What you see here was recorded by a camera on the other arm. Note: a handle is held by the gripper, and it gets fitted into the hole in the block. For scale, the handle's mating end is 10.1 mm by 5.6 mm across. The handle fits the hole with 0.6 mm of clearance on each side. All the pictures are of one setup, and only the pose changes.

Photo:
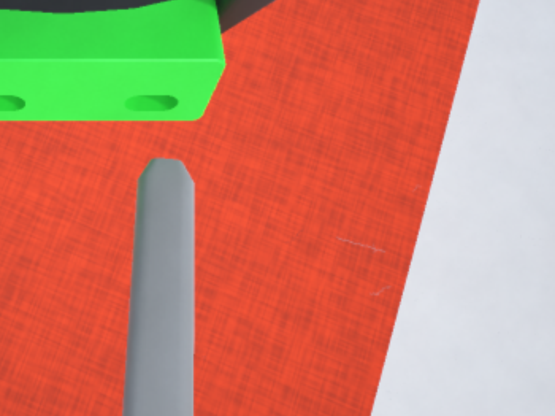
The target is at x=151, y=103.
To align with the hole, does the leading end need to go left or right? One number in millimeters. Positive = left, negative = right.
1.9
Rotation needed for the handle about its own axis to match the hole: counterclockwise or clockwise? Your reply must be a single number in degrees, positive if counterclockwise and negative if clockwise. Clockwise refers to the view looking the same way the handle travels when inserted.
-3
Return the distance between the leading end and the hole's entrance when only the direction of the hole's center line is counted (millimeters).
16.8

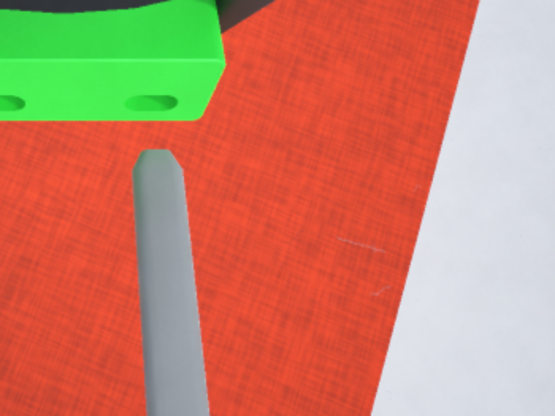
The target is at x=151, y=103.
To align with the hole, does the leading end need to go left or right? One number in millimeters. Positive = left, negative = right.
0.0
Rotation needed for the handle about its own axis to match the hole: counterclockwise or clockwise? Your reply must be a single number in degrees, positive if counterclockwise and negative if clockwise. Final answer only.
0
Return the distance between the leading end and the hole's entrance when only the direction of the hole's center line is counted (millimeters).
11.3

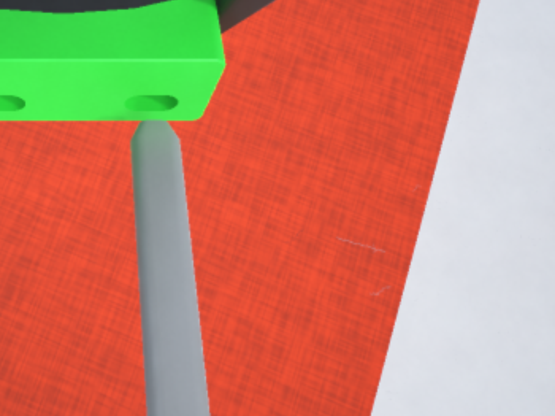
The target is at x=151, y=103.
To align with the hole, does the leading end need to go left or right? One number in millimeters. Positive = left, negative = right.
0.1
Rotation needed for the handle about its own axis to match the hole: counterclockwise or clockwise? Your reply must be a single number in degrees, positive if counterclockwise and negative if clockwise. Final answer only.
0
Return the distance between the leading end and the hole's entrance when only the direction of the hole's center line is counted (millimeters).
4.8

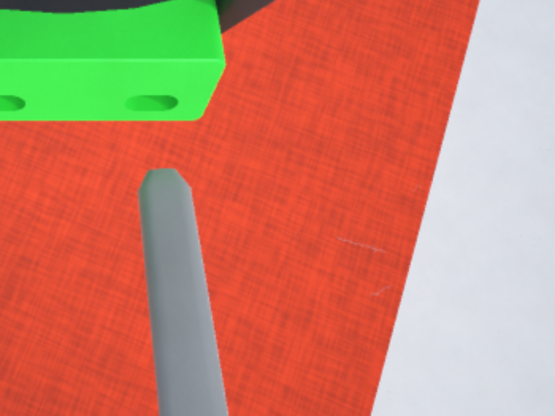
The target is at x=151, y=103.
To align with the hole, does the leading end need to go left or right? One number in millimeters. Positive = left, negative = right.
0.9
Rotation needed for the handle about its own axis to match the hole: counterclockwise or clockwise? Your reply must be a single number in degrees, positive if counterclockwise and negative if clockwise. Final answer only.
-5
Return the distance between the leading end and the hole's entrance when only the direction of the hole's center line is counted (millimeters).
16.2

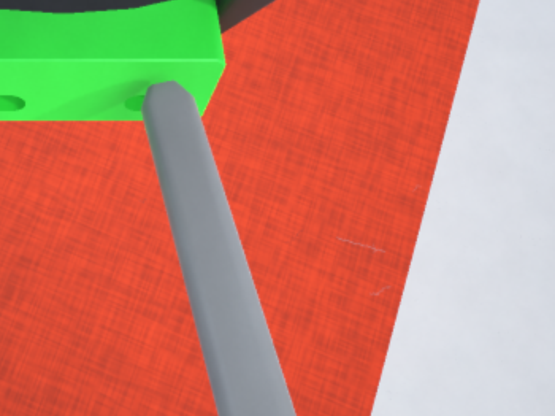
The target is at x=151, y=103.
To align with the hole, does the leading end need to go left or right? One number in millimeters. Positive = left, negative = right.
2.5
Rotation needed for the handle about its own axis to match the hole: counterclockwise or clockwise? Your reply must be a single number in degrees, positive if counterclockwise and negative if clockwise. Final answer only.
-9
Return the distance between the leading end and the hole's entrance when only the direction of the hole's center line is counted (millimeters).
3.2

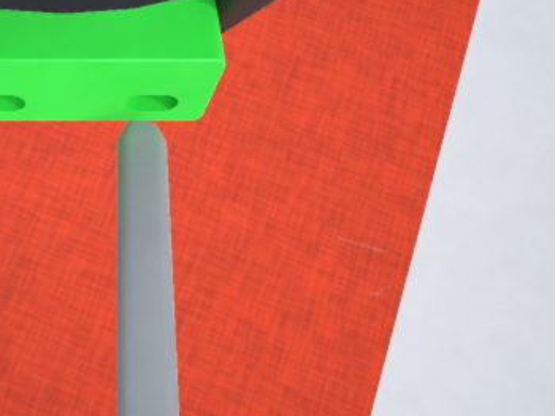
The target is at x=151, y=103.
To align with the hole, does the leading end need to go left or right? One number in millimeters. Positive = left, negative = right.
-2.4
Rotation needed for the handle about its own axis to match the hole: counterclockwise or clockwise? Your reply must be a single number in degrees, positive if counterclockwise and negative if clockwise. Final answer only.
0
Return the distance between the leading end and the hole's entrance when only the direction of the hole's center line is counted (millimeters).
5.0

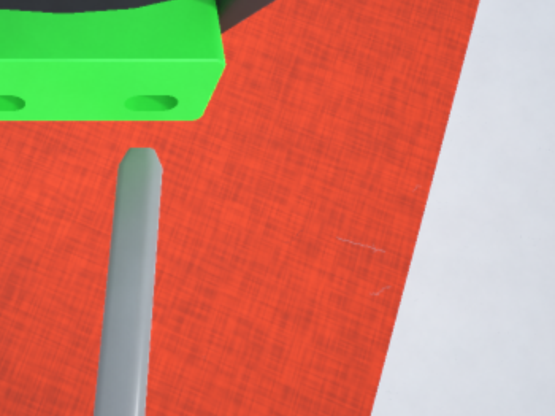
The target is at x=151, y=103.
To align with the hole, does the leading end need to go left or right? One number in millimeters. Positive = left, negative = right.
-2.9
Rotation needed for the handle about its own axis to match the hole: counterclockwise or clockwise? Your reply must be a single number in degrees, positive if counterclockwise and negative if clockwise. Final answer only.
-29
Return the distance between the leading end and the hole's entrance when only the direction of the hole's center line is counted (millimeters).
5.6

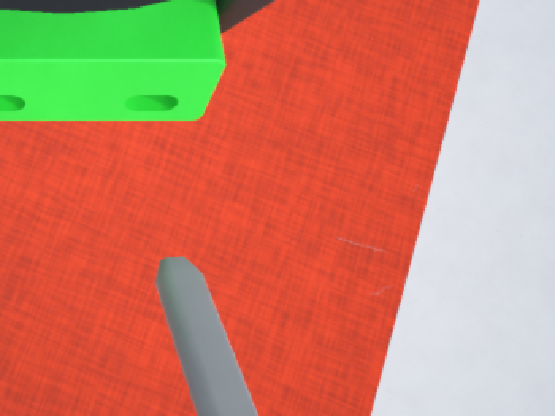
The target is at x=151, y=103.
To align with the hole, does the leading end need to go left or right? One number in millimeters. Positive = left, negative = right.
1.5
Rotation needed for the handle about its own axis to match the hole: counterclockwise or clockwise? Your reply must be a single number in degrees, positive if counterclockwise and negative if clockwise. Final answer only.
13
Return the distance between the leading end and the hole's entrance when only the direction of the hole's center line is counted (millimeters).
30.0
